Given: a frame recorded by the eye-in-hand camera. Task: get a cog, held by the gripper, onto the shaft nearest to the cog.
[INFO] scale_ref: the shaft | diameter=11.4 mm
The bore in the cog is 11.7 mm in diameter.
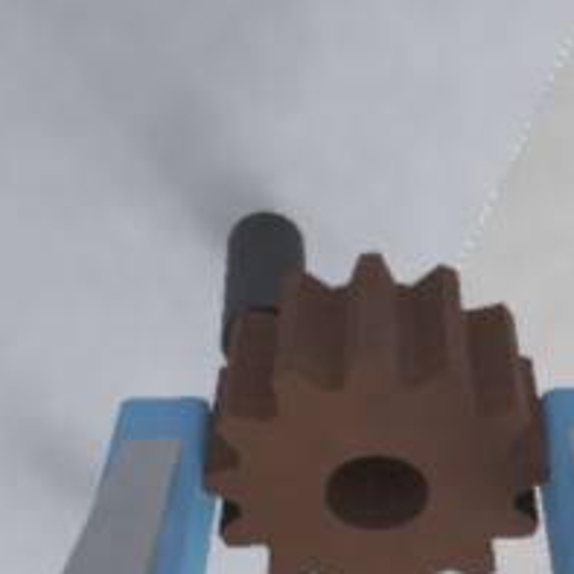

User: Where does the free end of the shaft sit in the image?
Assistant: (264,343)
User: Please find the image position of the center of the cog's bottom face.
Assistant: (376,384)
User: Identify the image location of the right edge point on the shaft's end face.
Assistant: (308,341)
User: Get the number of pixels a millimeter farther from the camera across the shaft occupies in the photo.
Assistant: 6.5
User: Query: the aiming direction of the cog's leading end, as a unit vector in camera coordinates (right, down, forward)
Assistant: [-0.02, -0.64, 0.77]
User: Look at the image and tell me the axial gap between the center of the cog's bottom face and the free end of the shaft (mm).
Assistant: 11.1 mm
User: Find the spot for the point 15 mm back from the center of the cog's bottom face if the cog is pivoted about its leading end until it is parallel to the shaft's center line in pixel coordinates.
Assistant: (386,460)
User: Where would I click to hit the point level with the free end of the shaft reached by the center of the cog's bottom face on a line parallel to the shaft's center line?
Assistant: (371,336)
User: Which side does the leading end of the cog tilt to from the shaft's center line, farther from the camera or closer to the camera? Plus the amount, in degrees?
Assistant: closer, 5 deg
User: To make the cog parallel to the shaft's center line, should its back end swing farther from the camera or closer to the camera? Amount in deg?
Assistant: closer, 5 deg
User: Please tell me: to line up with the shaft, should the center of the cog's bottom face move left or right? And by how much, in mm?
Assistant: left, 13.9 mm
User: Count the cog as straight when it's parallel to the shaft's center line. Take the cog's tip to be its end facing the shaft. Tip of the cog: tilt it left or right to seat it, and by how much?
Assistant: Left by 4°
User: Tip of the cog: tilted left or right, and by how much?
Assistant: Right by 4°
